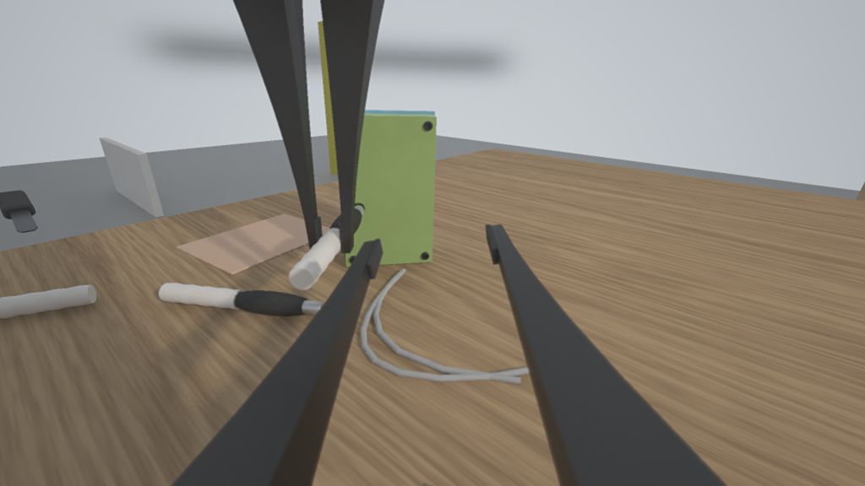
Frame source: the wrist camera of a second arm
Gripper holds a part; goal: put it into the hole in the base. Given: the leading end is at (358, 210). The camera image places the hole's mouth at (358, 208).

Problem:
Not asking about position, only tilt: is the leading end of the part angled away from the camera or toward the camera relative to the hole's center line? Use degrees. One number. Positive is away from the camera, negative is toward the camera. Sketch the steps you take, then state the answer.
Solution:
Leading end at (358, 210)
50 mm back along its center line: (335, 238)
If it were straight, that would be at (358, 239)
The difference has a component of 0.0 px toward the camera
At about 1.72 px/mm, that's 0.0 / 1.72 = 0.0 mm
Its rear end leans asin(0.0 / 50) = 0° that way
Final answer: 0
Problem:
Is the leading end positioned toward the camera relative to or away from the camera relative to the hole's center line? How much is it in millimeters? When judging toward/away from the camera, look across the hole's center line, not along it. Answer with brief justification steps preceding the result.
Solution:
Leading end at (358, 210), hole at (358, 208)
Gap along the axis ≈ 3.8 mm
Pushed straight in, it lands at (358, 208)
Its miss has a component of 0.3 px toward the camera
Scale that way ≈ 1.42 px/mm
Offset = 0.3 / 1.42 = 0.2 mm
Final answer: toward, 0.2 mm
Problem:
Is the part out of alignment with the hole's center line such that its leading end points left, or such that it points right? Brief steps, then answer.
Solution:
Leading end at (358, 210)
50 mm back along its center line: (335, 238)
If it were straight, that would be at (358, 239)
The difference has a component of 23.3 px left
At about 1.92 px/mm, that's 23.3 / 1.92 = 12.1 mm
Its rear end leans asin(12.1 / 50) = 14° that way, so its leading end points right
Final answer: right
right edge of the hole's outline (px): (364, 209)
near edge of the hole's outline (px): (358, 202)
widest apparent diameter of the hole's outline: 13 px
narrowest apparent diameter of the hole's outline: 12 px
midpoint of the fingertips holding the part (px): (332, 250)
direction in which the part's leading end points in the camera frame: [0.06, -0.38, 0.92]
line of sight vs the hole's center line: 18°
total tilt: 14°
